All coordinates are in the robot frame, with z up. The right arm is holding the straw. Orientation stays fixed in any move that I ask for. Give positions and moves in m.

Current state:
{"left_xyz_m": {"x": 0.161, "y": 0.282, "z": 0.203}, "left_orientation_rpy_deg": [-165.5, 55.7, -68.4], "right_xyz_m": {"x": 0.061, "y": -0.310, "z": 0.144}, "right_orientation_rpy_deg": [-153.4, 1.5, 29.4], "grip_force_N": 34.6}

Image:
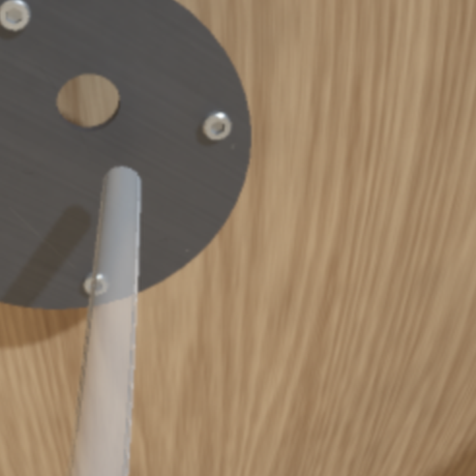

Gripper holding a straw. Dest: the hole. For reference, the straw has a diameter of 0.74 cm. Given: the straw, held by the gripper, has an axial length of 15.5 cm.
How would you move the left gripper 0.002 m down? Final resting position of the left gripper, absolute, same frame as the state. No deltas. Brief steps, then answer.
Now at {"x": 0.161, "y": 0.282, "z": 0.203}
Move by {"x": 0.000, "y": 0.000, "z": -0.002}
x: 0.161 + 0.000 = 0.161
y: 0.282 + 0.000 = 0.282
z: 0.203 - 0.002 = 0.201
So: {"x": 0.161, "y": 0.282, "z": 0.201}
